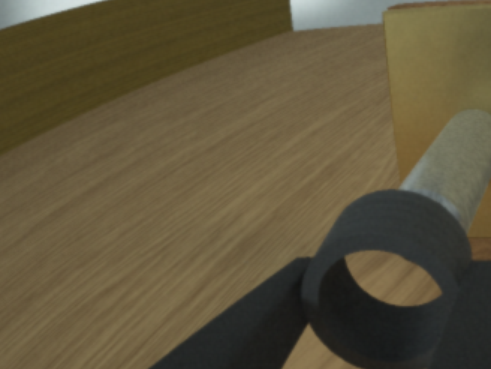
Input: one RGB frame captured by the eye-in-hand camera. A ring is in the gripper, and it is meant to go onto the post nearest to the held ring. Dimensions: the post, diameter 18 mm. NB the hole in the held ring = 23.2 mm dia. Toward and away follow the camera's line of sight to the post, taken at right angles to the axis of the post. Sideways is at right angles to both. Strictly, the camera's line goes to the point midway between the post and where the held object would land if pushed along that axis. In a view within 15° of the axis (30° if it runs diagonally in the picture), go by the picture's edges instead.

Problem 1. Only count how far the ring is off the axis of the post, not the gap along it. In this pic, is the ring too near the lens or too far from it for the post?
Too far
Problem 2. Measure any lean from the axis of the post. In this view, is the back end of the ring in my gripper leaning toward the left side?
No
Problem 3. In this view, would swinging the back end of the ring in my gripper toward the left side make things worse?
No
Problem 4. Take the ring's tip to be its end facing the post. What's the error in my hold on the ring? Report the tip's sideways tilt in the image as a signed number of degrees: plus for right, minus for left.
-5°
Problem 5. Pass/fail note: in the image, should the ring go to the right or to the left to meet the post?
To the right
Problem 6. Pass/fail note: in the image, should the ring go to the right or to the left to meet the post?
To the right
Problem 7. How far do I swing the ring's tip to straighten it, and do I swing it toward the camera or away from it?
4°, toward the camera
